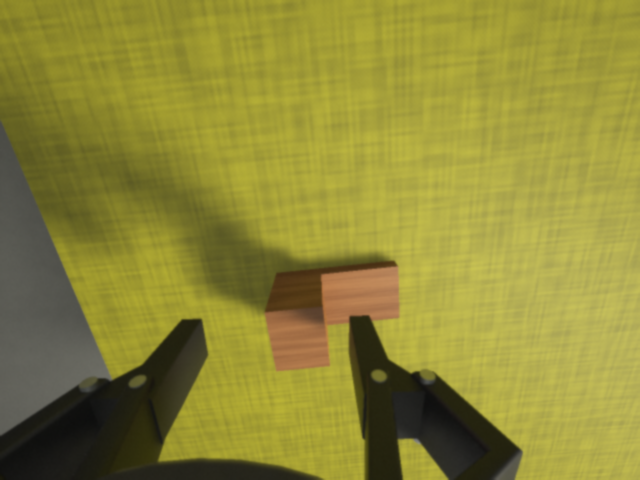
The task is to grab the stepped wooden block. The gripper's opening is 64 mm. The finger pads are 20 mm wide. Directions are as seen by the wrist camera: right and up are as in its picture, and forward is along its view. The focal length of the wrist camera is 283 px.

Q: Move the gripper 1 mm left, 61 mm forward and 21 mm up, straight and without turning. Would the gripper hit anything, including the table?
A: Yes

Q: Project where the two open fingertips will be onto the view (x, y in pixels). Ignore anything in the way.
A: (241, 274) and (338, 272)

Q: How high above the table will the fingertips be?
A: -9 mm
